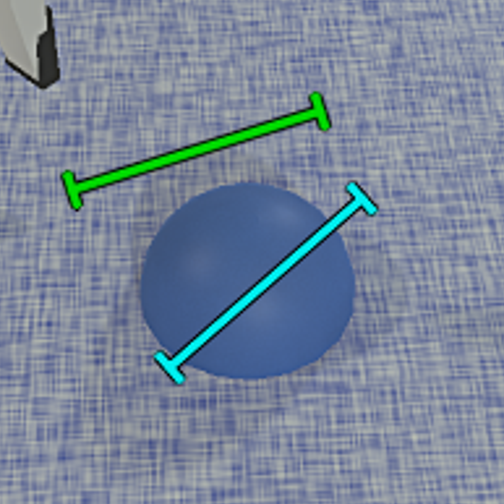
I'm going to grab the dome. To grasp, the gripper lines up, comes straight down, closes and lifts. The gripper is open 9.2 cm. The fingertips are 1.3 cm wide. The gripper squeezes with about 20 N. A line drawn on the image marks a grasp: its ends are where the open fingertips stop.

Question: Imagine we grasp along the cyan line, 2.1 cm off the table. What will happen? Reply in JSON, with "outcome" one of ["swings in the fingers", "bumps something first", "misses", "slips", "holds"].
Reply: {"outcome": "slips"}
